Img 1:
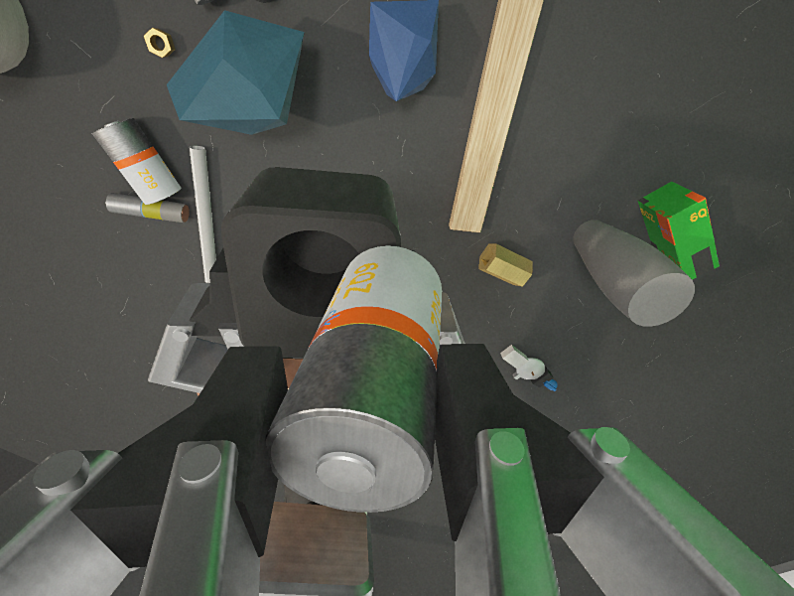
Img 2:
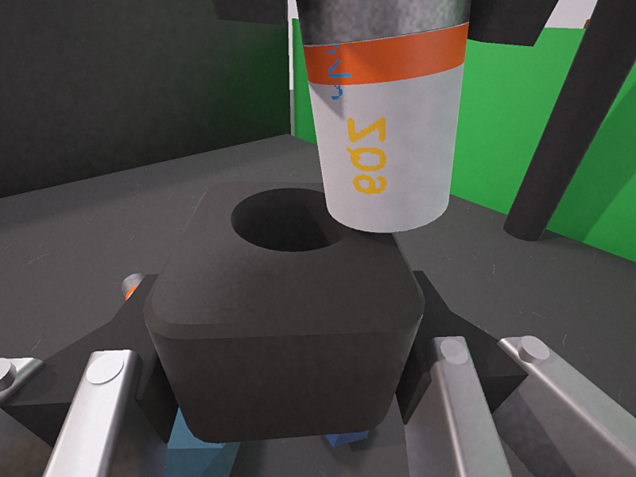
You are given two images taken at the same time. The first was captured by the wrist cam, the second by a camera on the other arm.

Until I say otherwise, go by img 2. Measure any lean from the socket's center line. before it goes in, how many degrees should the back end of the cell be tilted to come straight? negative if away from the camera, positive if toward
-2°
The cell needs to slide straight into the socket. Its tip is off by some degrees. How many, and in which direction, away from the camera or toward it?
2 degrees, away from the camera.
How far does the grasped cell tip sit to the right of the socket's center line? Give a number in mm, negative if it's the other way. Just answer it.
19.8
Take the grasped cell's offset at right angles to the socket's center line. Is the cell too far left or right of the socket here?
right
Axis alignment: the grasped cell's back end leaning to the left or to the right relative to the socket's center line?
Left
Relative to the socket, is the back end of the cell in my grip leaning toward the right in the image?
No
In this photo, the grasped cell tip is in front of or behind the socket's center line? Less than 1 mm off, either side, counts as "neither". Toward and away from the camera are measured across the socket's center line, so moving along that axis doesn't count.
Behind
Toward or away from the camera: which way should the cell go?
Toward the camera
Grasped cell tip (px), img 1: (392, 289)
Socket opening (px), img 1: (315, 276)
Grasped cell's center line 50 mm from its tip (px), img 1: (347, 468)
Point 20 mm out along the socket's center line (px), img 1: (305, 324)
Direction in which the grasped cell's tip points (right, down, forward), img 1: [0.09, -0.53, 0.84]
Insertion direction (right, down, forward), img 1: [-0.10, -0.55, 0.83]
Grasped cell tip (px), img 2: (385, 199)
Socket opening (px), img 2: (293, 214)
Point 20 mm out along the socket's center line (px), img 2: (294, 121)
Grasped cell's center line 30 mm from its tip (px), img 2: (381, 40)
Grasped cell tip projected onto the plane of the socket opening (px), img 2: (382, 216)
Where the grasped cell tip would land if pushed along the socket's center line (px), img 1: (391, 281)
